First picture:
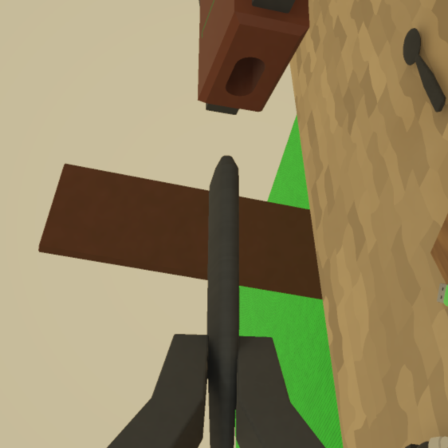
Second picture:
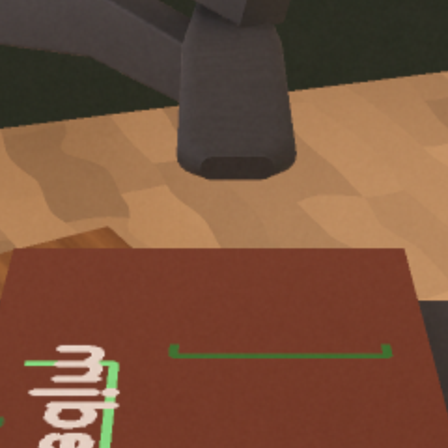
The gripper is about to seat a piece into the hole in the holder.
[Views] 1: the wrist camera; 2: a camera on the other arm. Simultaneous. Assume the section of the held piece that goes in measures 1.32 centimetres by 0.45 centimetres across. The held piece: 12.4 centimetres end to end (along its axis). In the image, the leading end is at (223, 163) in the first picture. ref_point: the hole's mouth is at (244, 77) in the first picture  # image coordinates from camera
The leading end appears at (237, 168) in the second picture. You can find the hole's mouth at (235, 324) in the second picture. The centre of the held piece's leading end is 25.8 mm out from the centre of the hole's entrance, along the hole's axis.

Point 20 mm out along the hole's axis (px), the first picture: (245, 144)
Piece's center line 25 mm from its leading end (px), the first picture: (223, 261)
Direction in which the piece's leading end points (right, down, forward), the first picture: [0.00, -0.90, 0.43]
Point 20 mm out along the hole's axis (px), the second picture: (232, 235)
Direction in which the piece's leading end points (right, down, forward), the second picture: [0.00, 0.30, -0.95]
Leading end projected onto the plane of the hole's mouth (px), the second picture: (241, 273)
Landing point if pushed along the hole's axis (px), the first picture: (224, 75)
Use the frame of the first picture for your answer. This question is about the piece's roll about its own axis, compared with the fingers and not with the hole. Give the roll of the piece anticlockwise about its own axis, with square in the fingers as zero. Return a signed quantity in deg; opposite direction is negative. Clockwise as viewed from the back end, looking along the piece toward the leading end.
-16
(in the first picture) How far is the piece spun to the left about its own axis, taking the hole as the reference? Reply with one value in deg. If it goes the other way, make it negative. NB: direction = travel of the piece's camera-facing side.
-1
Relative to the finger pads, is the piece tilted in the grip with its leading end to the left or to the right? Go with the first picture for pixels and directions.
Left
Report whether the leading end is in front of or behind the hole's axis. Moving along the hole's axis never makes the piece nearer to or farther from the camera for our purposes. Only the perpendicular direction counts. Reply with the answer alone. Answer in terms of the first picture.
In front
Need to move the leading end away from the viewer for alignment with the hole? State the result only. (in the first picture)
Yes
